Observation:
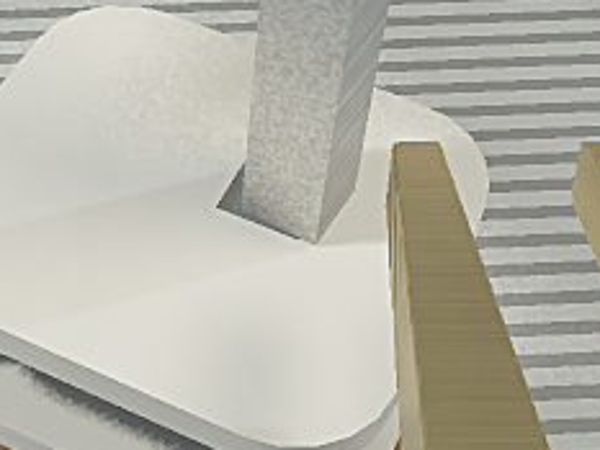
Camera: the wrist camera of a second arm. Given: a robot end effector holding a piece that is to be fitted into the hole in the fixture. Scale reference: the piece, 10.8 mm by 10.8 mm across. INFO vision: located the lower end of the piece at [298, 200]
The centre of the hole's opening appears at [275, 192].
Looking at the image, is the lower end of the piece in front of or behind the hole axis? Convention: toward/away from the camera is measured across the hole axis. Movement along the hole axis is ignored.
In front
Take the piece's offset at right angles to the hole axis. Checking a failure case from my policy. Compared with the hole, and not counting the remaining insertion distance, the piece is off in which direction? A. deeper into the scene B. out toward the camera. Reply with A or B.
B
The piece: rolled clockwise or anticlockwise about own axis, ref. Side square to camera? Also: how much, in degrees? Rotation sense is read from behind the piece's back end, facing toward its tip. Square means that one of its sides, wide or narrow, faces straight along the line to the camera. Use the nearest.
23° clockwise
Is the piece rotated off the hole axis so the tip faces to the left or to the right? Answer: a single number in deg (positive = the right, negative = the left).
0
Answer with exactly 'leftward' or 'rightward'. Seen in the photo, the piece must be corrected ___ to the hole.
leftward
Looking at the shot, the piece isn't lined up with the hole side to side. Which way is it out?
Right
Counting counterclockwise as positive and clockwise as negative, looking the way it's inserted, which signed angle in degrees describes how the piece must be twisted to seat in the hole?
6°
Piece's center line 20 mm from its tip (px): [312, 94]
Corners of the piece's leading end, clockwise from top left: [282, 157], [354, 191], [314, 246], [241, 210]
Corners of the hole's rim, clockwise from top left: [253, 147], [334, 177], [298, 240], [215, 207]
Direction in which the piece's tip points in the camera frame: [0.00, 0.62, 0.78]
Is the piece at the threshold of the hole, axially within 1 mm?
Yes
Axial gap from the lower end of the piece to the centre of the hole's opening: 0.1 mm
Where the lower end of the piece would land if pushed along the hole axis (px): [298, 201]
